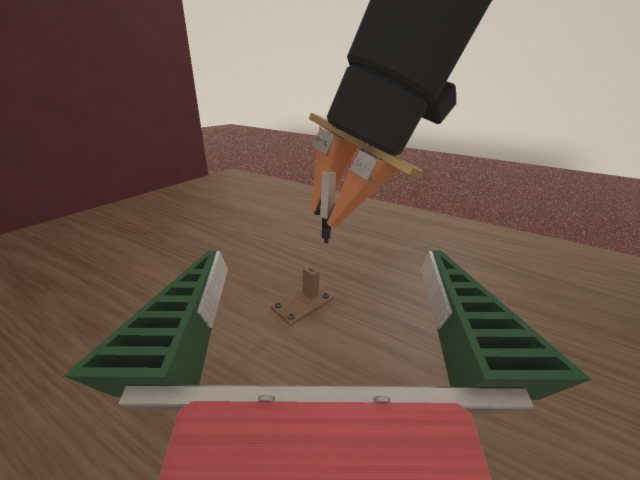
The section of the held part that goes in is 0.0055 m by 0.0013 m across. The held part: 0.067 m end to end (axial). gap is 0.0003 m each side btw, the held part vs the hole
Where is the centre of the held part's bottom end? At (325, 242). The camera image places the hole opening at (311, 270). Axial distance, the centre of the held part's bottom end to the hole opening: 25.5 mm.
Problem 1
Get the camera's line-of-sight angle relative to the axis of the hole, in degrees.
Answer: 55

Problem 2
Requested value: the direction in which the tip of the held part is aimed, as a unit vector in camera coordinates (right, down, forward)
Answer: [-0.03, 0.88, 0.47]

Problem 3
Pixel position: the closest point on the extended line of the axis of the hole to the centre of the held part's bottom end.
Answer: (312, 247)

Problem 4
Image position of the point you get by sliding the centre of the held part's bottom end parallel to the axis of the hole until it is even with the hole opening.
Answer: (324, 265)

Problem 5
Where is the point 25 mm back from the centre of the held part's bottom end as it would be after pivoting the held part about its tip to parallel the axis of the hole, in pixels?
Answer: (327, 218)

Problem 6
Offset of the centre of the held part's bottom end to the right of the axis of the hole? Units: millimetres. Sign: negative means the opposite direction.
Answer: 12

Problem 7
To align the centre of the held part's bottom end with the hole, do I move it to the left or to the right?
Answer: left

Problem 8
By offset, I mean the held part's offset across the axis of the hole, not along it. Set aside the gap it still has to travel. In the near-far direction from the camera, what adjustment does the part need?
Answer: Move it nearer the camera.

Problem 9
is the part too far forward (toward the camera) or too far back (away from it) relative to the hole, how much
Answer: too far back, 9 mm

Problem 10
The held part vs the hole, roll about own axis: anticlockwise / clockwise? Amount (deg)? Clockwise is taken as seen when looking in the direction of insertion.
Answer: Can't tell exactly from this view: somewhere between 57° clockwise and 12° anticlockwise. A closer look or another angle would help.

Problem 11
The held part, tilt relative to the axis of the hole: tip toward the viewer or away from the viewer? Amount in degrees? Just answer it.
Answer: 1° toward

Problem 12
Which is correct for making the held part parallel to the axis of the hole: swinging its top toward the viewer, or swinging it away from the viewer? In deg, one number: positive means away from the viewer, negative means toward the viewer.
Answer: -1
